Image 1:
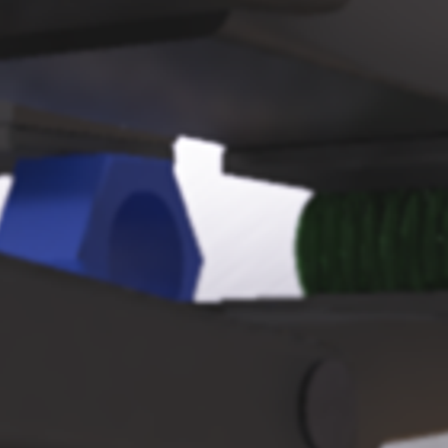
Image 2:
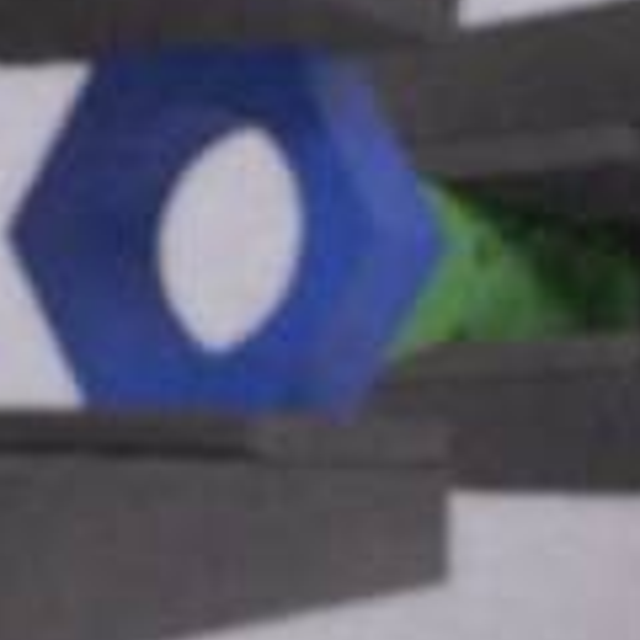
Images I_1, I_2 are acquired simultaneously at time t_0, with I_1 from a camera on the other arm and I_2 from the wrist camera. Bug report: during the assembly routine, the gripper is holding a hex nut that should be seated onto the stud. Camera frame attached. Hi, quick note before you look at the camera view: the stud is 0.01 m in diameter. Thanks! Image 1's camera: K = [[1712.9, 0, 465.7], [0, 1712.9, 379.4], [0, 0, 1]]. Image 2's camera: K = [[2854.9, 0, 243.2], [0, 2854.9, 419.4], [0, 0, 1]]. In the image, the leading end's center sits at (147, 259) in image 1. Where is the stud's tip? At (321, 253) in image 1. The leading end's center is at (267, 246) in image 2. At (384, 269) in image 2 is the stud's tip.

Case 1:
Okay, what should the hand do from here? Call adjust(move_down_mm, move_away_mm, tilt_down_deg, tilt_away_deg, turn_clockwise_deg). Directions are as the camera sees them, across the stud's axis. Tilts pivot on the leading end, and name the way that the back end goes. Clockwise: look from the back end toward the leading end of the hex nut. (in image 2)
adjust(0.0, 0.4, 0, 0, 0)
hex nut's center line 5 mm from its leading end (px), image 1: (93, 261)
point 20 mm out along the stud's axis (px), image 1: (96, 261)
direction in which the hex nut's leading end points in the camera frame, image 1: [0.93, 0.00, -0.37]
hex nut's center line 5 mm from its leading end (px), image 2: (219, 237)
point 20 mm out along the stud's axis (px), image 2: (210, 237)
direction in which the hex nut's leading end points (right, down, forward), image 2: [0.43, 0.03, 0.90]
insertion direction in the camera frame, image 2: [0.43, 0.02, 0.90]
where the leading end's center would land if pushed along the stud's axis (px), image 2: (392, 269)
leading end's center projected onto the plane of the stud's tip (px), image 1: (318, 253)
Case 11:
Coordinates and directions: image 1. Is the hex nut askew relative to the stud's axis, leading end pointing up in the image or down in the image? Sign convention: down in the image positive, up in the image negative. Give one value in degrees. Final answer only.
0.3
